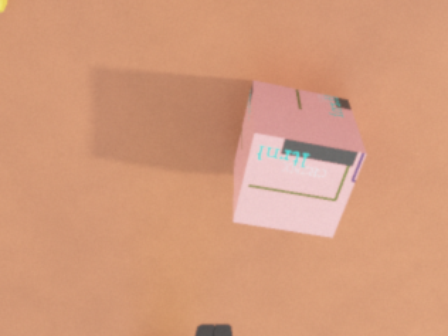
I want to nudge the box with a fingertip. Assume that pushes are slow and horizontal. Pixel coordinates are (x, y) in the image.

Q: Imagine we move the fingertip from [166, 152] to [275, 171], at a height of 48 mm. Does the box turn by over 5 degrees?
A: No.
